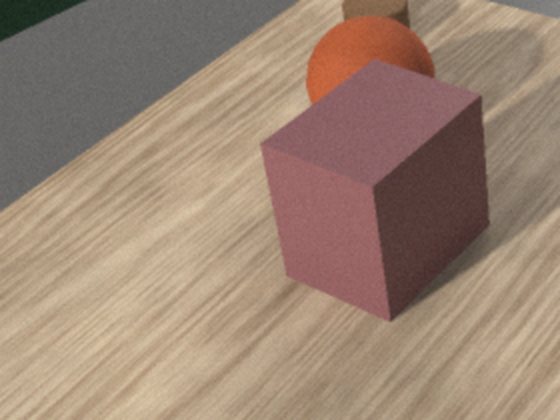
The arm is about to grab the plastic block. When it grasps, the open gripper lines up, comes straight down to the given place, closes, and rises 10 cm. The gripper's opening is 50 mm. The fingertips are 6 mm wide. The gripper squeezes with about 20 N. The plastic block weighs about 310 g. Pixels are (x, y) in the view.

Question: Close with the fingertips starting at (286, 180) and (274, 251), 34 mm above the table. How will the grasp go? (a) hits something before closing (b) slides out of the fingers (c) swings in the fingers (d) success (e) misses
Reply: b
